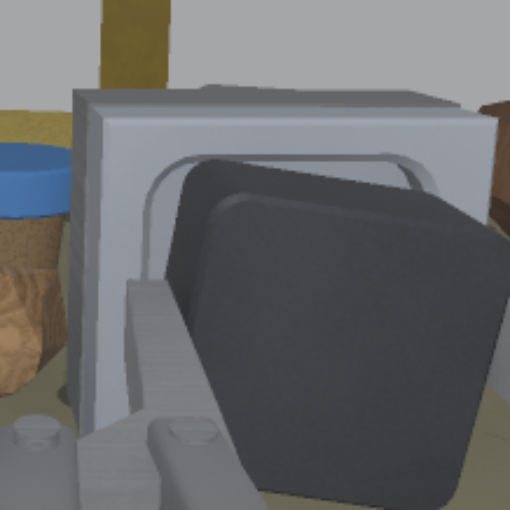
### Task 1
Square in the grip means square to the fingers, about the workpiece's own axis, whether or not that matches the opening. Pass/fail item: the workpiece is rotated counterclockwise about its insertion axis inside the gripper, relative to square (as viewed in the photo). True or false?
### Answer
False

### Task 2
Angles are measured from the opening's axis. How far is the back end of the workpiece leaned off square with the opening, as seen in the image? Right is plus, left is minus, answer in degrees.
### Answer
-5.2°

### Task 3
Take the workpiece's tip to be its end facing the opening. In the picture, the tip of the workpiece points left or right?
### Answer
right

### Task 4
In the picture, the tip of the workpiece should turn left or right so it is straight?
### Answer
left

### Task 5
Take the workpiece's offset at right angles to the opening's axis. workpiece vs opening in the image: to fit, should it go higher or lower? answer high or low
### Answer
low

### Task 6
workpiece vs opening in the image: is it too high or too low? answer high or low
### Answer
high

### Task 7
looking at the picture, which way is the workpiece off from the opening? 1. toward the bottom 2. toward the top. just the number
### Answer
2

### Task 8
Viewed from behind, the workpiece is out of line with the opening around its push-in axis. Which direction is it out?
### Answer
Clockwise

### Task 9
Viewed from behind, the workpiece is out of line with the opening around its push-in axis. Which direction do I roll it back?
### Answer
Counterclockwise

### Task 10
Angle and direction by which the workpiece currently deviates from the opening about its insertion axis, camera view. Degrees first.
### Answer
8.1° clockwise

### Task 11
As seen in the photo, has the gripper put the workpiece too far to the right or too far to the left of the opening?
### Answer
It has put it too far to the left.
